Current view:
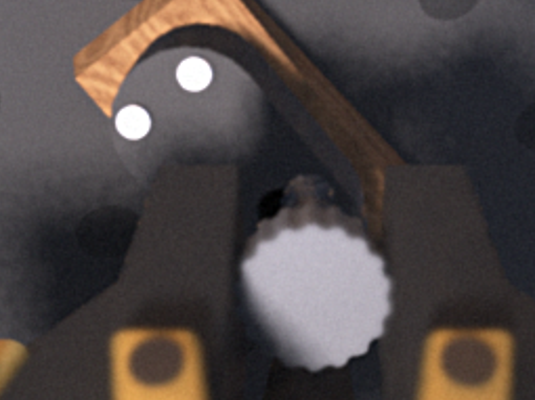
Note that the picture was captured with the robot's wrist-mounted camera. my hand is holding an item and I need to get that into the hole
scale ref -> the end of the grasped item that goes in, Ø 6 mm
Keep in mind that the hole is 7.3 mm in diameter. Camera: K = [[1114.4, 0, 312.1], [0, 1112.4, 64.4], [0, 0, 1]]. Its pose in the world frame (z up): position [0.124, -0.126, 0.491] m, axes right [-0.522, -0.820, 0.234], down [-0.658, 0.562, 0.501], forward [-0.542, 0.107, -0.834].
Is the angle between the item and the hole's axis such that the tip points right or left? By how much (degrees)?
1 degree left
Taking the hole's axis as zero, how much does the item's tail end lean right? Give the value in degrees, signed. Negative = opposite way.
1
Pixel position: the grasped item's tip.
(308, 198)
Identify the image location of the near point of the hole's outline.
(283, 188)
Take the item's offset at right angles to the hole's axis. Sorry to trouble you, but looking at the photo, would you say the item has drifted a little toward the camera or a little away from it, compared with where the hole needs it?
toward
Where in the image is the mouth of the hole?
(282, 213)
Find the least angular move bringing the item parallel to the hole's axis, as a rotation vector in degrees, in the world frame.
[-1, 1, 0]
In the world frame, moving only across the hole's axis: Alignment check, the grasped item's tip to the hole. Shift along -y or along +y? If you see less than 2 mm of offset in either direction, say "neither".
+y
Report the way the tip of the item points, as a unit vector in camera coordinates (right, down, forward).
[-0.02, -0.23, 0.97]
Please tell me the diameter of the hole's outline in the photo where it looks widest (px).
54
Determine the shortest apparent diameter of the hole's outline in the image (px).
50
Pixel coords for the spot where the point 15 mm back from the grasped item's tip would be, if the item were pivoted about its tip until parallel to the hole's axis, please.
(307, 250)
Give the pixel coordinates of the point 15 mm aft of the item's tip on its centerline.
(310, 250)
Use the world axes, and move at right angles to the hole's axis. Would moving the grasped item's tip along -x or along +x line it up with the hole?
-x
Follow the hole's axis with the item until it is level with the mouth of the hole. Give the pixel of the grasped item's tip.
(309, 140)
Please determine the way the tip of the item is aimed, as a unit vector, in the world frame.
[-0.36, -0.01, -0.93]
